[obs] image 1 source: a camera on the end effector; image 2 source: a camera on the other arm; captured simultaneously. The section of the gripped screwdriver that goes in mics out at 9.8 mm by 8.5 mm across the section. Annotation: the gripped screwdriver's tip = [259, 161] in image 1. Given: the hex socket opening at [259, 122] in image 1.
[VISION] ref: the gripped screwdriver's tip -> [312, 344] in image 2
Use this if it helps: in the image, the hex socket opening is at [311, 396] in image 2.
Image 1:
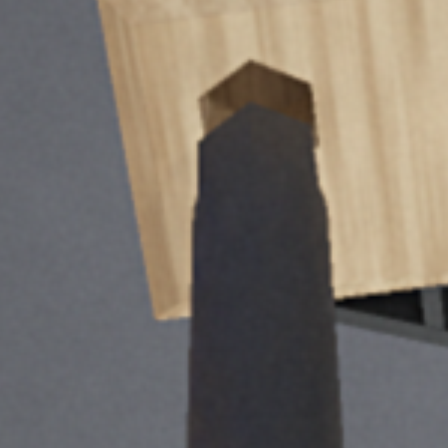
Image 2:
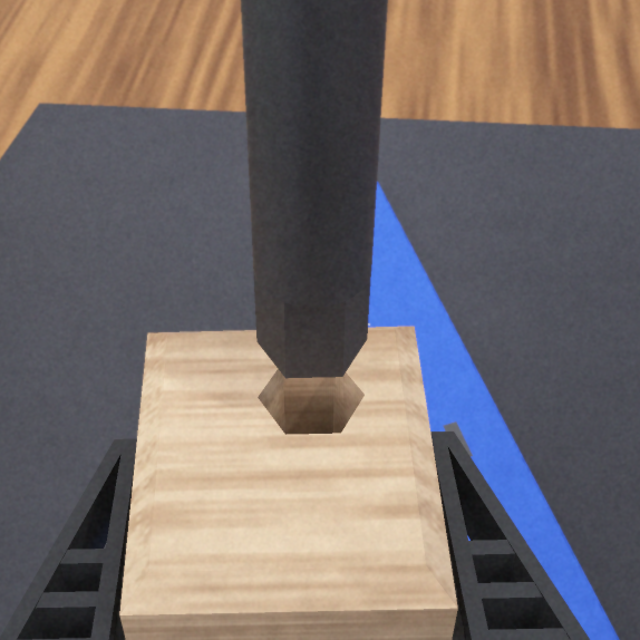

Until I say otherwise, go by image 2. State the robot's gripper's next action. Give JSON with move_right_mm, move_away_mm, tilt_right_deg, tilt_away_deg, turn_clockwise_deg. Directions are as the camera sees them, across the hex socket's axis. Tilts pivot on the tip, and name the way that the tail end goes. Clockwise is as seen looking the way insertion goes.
{"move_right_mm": -0.1, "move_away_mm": 0.0, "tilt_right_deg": 0, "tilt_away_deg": 0, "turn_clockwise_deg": 0}
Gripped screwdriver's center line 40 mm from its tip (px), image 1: [264, 425]
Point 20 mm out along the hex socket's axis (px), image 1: [261, 238]
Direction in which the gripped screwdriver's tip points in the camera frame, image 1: [-0.02, -0.63, 0.78]
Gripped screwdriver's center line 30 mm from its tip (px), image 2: [313, 59]
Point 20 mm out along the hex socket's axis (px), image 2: [311, 239]
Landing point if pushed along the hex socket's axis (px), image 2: [311, 395]
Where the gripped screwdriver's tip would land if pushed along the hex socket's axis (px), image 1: [258, 121]
